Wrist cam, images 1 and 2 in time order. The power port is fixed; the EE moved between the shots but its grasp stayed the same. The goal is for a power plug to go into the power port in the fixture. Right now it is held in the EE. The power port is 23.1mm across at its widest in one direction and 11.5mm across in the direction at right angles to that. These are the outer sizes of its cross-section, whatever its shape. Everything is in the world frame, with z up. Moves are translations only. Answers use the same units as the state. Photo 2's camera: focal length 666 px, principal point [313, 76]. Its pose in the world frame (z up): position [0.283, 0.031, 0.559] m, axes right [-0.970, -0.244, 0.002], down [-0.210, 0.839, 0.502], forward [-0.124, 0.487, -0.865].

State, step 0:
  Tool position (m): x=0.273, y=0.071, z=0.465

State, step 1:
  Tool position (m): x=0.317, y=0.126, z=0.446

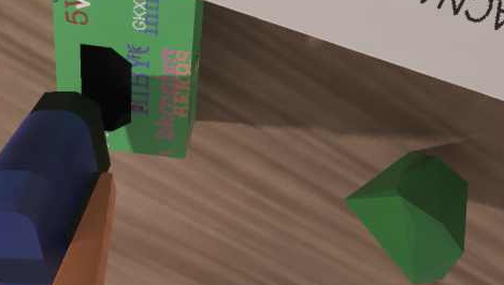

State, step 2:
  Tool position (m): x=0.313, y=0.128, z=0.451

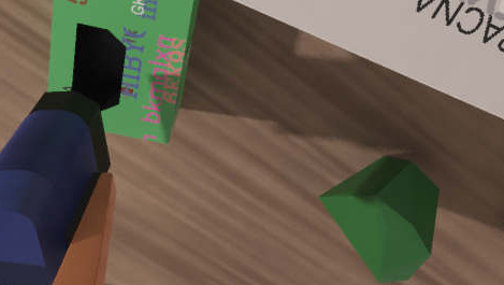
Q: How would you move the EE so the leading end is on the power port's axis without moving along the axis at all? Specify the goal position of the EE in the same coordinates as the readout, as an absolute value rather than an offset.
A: x=0.313, y=0.118, z=0.451
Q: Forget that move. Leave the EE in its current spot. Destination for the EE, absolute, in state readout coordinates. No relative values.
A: x=0.313, y=0.128, z=0.451
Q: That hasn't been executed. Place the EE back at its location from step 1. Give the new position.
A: x=0.317, y=0.126, z=0.446
